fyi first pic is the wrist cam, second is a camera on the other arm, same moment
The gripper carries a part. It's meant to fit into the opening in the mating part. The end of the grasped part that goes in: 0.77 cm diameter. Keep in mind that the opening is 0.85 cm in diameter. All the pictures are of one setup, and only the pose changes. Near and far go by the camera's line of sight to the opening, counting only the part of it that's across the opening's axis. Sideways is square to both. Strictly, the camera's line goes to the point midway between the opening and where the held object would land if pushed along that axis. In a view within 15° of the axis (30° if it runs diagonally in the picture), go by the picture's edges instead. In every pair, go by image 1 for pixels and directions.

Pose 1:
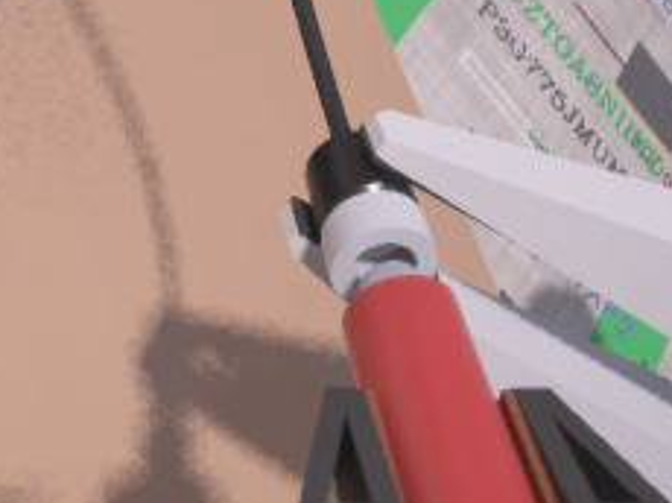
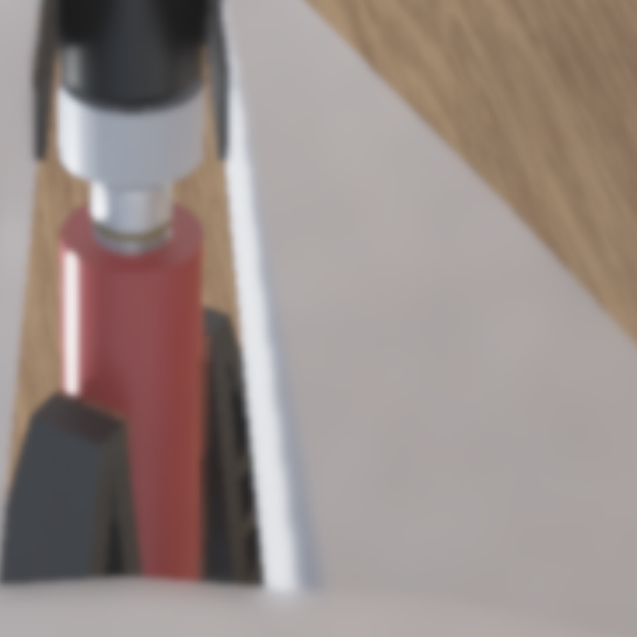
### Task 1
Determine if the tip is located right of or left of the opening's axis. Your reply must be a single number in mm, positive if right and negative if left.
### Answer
0
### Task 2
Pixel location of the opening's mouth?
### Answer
[383, 268]
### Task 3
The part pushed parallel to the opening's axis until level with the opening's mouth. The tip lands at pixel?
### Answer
[383, 268]

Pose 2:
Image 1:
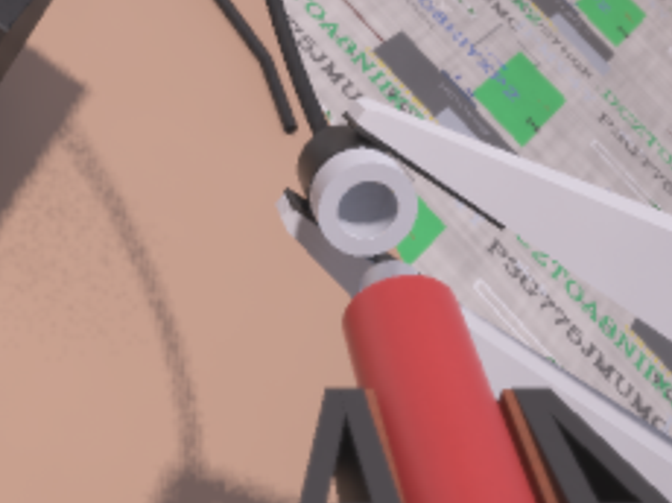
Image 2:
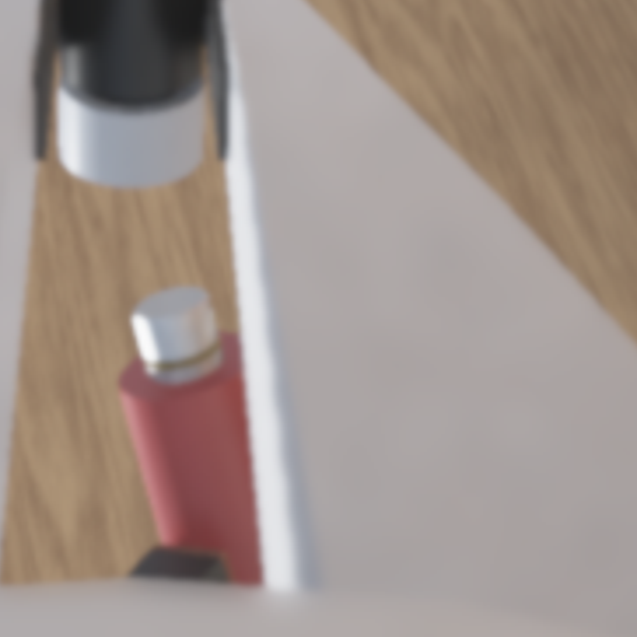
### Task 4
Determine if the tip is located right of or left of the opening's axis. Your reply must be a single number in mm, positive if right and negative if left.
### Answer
-3
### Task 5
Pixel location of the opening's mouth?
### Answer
[367, 210]
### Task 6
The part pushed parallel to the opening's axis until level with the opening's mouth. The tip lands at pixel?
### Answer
[364, 239]

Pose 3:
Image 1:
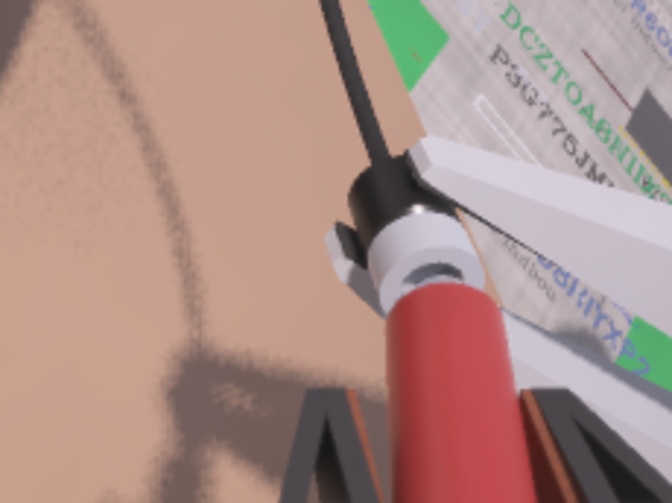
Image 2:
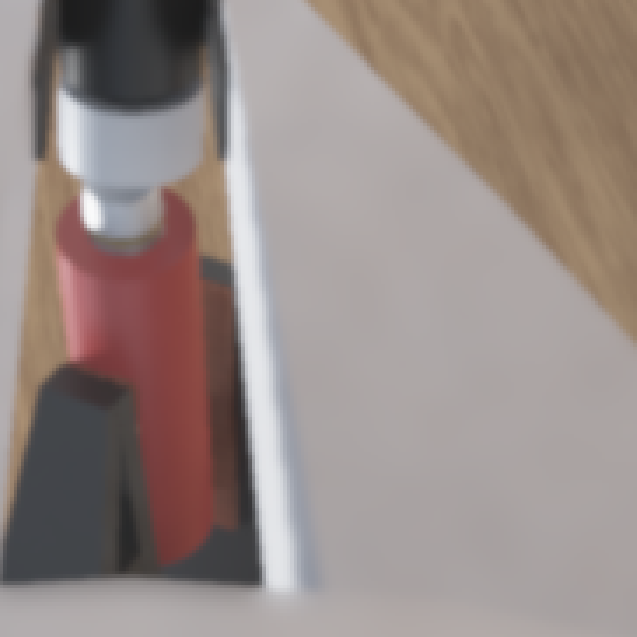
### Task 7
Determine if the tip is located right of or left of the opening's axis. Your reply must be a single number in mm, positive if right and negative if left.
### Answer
1
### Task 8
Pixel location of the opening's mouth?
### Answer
[431, 287]
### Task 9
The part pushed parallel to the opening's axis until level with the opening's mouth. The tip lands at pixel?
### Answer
[433, 280]

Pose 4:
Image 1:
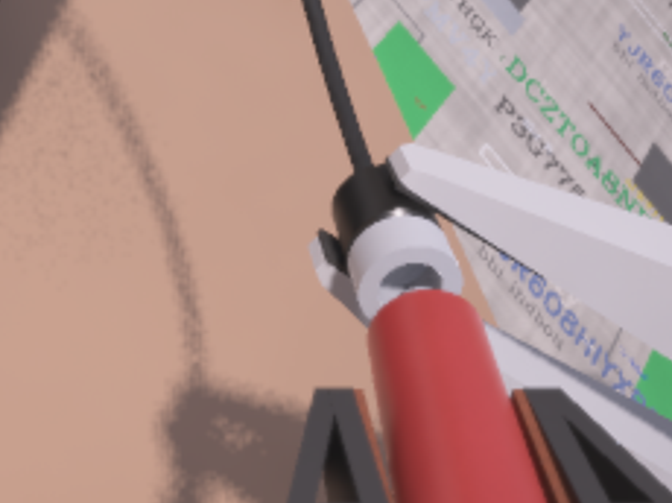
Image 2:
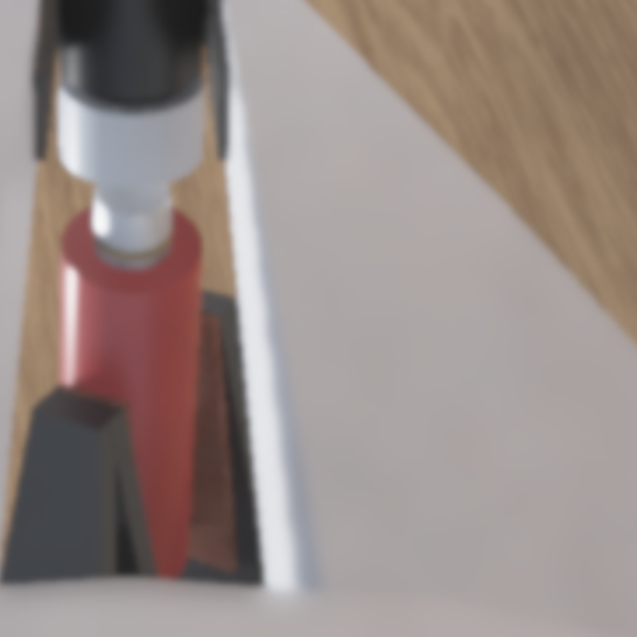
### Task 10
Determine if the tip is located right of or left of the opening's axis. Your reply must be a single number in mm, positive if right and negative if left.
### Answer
0
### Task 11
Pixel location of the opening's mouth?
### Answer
[410, 289]
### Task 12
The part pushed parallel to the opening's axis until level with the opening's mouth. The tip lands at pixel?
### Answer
[410, 290]

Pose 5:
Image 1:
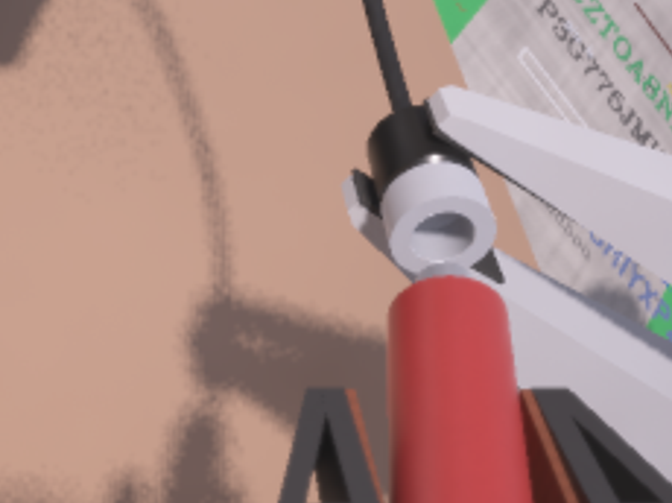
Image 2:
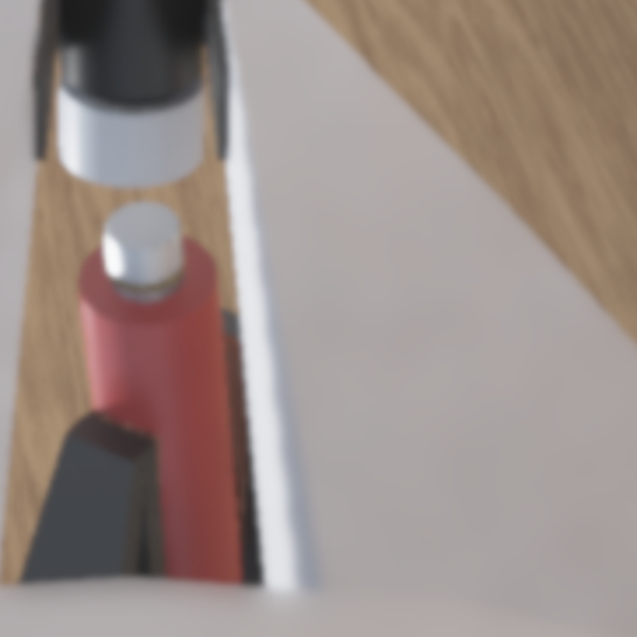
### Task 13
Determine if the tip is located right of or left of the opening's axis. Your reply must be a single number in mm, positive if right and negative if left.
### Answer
-2
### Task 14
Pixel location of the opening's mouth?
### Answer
[442, 237]
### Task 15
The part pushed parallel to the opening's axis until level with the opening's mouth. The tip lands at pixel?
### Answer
[430, 238]
